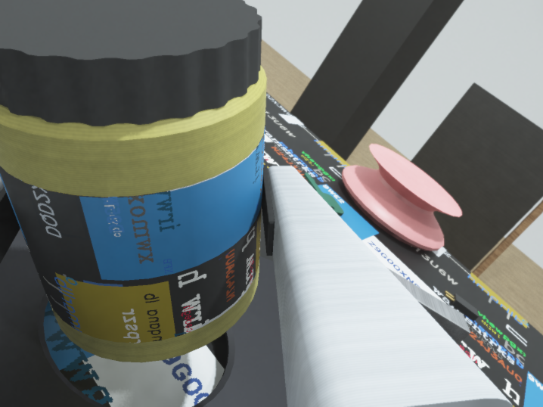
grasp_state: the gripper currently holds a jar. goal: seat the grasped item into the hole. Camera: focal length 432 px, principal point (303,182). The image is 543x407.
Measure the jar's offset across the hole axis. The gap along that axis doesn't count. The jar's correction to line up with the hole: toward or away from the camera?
Away
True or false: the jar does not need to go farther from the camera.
False
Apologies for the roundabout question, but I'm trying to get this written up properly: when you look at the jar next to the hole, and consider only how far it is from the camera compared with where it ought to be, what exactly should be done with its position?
Move it farther from the camera
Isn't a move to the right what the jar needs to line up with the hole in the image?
Yes
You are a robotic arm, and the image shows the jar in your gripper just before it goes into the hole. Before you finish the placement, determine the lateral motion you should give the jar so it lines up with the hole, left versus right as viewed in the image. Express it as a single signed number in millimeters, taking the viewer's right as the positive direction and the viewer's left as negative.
+4.0 mm
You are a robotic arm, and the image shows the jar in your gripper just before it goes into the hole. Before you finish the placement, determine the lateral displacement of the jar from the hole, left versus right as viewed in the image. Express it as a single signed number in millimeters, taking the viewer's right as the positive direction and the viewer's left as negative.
-4.0 mm
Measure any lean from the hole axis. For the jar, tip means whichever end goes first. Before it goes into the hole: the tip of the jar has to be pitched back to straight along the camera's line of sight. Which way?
Toward the lens
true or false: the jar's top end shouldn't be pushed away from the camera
false
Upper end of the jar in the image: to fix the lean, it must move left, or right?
right
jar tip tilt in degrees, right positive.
26
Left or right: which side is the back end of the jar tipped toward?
Left
